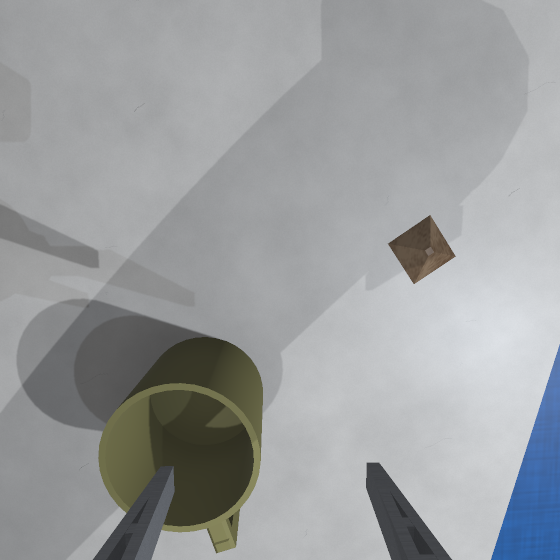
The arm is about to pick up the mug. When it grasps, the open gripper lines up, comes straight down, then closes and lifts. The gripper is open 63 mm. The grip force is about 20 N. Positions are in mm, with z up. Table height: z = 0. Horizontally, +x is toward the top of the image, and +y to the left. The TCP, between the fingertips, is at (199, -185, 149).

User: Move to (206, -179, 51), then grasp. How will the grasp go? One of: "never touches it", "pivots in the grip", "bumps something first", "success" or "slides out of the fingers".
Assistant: bumps something first
